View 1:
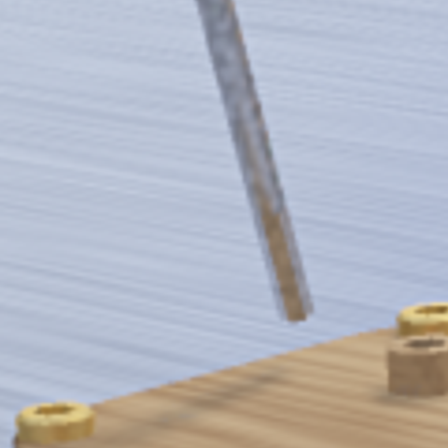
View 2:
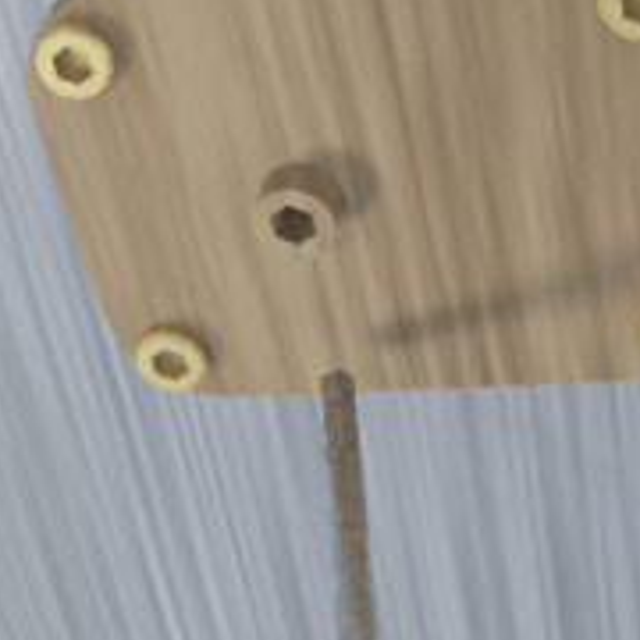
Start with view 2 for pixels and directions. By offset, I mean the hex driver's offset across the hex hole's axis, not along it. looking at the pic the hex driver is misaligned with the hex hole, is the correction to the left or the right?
to the left
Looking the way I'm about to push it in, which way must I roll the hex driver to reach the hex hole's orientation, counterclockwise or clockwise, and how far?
Counterclockwise, 12°.
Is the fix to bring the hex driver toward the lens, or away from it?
Toward the lens, 14.0 mm.
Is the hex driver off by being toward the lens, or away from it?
Away from the lens, 14.0 mm.
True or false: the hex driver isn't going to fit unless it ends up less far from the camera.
True
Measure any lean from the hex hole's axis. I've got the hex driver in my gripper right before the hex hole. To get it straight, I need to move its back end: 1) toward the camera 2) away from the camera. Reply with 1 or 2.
2
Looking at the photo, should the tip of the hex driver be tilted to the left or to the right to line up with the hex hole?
To the right.
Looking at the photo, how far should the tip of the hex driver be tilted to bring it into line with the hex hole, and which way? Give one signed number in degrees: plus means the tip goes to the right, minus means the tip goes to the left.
12°
